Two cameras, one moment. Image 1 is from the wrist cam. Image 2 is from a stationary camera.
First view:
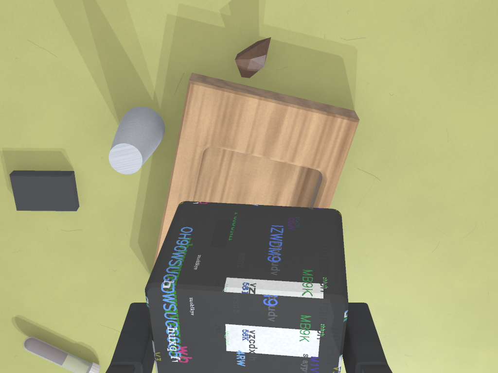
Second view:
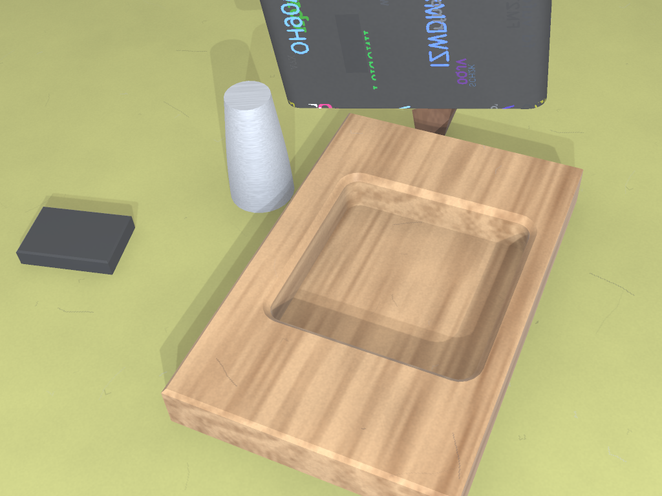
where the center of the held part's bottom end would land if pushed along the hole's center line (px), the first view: (257, 186)

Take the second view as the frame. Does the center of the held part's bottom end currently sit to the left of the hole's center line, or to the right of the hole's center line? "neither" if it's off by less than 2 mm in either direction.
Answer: right
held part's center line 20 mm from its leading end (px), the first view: (253, 304)

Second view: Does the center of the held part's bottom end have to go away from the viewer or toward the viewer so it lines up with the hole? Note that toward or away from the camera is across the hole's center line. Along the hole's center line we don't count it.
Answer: toward

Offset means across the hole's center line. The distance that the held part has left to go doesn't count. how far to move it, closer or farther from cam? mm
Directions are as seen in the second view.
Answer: closer, 14.8 mm
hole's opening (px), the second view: (403, 265)

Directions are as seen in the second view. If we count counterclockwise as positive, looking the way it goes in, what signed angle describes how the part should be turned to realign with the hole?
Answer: -13°
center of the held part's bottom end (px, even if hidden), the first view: (258, 267)
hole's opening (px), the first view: (251, 213)
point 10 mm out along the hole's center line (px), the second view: (403, 242)
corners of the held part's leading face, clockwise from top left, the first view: (180, 201), (339, 209), (328, 327), (189, 316)

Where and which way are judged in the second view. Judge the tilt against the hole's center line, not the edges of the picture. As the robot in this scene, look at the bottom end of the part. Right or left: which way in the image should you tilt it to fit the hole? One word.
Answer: left
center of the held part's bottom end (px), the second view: (426, 27)
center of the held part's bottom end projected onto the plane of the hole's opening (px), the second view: (420, 229)
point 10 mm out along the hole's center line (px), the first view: (251, 222)
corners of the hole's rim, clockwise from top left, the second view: (349, 173), (534, 222), (470, 380), (263, 311)
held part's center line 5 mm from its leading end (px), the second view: (424, 10)

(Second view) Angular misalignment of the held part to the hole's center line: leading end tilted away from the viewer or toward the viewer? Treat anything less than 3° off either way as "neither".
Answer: away

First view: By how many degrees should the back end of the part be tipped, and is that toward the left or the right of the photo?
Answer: 5°, toward the right.

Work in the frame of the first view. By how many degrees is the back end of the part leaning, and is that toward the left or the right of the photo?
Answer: 5°, toward the left.
